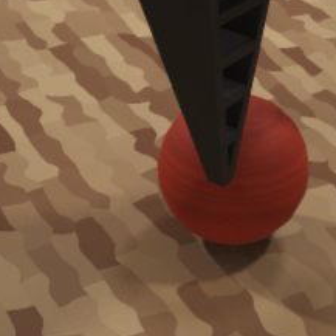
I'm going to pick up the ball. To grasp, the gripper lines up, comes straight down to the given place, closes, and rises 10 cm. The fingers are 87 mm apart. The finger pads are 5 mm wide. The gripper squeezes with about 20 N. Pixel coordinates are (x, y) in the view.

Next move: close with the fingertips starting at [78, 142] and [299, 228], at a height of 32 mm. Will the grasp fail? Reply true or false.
true
